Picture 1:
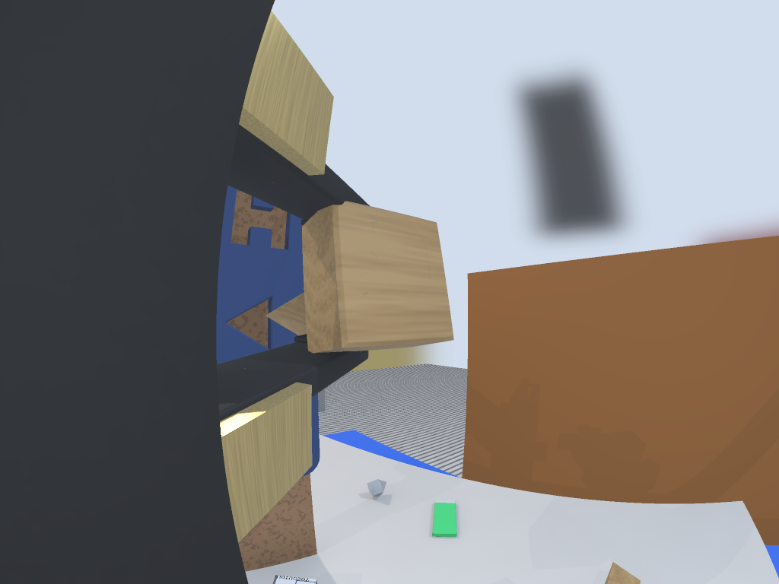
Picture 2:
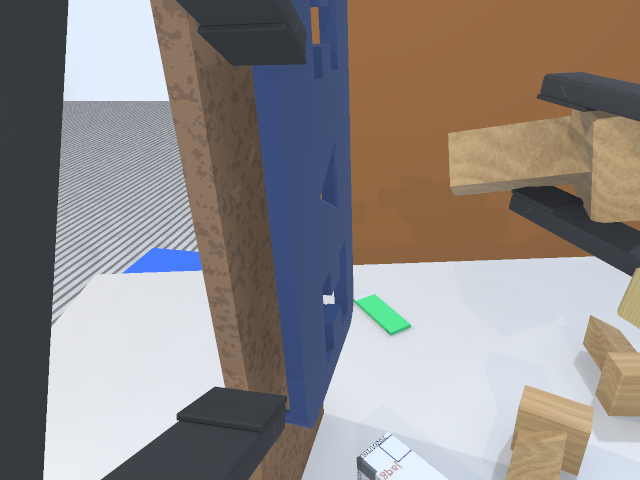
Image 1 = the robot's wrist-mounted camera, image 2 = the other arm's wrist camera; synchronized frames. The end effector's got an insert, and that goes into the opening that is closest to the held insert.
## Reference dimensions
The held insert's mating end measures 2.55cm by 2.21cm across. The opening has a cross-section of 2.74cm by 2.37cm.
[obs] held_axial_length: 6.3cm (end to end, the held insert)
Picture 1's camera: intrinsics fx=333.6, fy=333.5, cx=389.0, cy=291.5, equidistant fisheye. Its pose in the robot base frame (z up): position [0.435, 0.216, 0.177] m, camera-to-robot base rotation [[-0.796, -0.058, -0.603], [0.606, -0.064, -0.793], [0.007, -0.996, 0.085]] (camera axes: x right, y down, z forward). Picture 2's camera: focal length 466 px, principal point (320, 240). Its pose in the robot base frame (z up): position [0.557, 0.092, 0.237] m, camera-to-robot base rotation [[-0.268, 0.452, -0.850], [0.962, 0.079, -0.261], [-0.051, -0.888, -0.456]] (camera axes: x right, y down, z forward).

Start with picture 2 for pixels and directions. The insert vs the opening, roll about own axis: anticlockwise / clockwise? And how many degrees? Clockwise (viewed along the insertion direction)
Anticlockwise, 1°

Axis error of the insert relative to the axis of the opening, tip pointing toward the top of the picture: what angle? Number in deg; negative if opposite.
-9

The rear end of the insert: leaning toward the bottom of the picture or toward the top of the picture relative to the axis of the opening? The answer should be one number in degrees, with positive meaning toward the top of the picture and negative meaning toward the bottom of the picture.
+9

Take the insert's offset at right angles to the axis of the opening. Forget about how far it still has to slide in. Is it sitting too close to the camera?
No

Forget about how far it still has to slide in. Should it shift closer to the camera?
Yes

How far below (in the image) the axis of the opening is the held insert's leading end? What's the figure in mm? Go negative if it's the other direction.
-6

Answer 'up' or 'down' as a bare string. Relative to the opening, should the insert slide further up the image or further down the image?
down

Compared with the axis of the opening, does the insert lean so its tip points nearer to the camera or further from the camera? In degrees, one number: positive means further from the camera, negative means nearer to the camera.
+3
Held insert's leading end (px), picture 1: (300, 316)
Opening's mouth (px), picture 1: (256, 323)
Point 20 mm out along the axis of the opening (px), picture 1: (267, 324)
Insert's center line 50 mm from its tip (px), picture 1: (371, 285)
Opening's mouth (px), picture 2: (331, 182)
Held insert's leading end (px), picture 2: (450, 172)
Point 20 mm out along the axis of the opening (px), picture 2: (382, 184)
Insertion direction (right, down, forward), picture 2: [-0.96, -0.08, 0.26]
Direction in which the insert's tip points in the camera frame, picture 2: [-0.94, 0.07, 0.33]
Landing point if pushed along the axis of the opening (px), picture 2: (335, 167)
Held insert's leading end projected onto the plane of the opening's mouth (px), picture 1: (268, 315)
